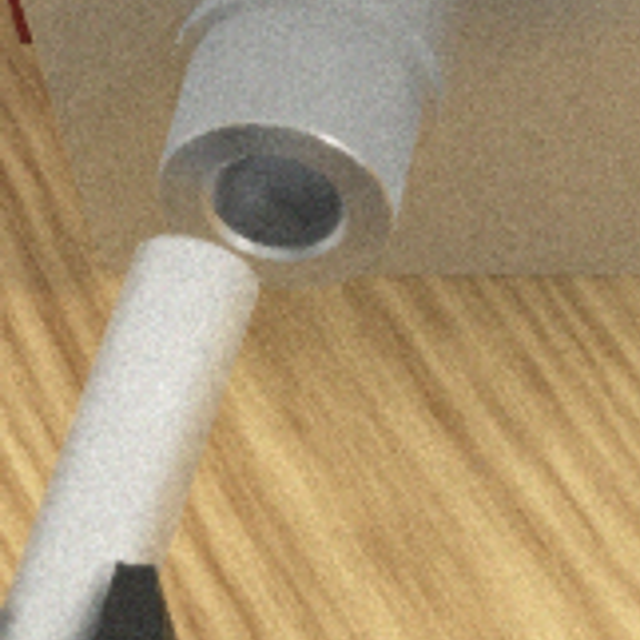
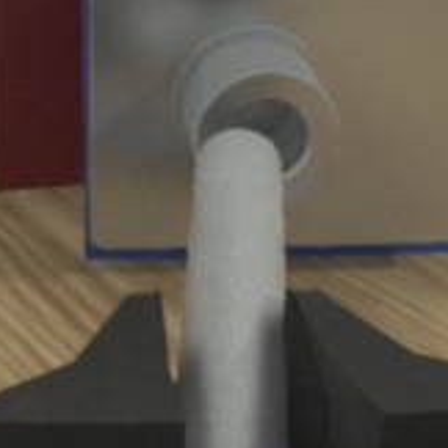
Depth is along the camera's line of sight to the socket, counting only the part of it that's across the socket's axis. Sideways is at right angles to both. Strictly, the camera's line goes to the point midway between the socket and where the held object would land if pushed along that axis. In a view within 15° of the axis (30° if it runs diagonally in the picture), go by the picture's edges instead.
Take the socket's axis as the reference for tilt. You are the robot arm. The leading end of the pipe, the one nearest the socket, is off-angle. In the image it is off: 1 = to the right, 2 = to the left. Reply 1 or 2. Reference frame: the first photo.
1
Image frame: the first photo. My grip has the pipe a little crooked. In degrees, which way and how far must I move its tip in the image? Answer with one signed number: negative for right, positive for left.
4°
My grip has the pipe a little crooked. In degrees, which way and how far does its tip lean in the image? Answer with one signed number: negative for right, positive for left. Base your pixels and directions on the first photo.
-4°
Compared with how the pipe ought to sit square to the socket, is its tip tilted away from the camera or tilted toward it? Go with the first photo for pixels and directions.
Toward it
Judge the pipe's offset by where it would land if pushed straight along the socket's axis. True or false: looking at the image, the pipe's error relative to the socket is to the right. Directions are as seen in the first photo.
False
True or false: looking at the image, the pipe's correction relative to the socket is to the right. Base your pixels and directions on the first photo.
True
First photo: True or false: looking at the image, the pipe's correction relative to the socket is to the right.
True
